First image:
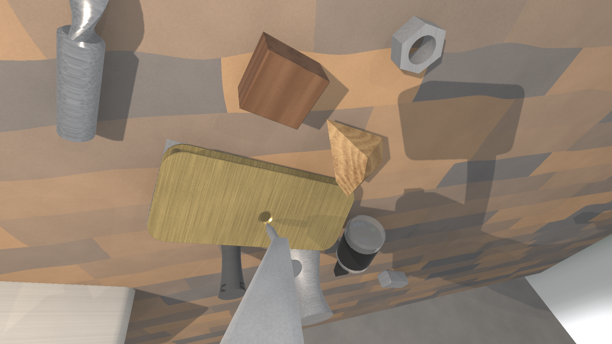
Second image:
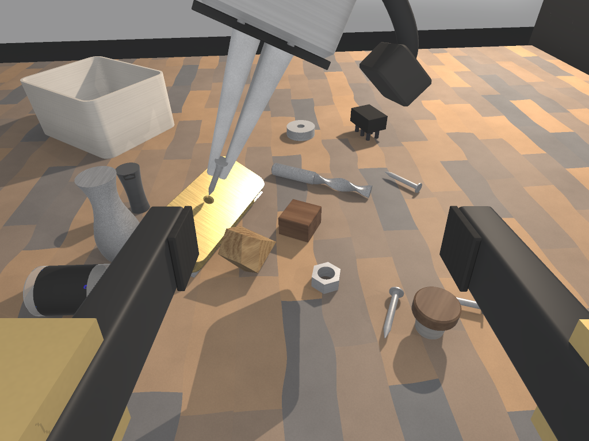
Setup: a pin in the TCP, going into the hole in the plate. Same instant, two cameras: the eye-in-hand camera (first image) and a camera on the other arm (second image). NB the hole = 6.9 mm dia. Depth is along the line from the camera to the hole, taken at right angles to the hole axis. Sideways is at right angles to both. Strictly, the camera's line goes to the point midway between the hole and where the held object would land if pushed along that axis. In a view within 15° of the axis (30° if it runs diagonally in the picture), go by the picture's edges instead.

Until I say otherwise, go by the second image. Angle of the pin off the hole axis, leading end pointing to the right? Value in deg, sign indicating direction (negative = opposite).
0.4
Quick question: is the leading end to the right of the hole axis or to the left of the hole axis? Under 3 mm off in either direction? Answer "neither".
neither
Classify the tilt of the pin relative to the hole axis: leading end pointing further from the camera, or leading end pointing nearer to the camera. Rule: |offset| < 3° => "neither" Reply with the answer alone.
neither
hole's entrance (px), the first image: (265, 217)
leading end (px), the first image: (266, 223)
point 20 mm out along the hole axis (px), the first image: (276, 236)
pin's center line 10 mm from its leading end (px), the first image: (272, 233)
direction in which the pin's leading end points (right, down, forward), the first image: [-0.41, -0.36, 0.84]
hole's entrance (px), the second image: (208, 199)
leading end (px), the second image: (209, 194)
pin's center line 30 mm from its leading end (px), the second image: (218, 169)
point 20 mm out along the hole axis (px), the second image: (214, 183)
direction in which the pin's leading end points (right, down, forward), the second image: [-0.39, 0.59, 0.71]
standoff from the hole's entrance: 4.8 mm
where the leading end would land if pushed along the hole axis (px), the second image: (207, 198)
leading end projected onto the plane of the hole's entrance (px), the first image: (264, 219)
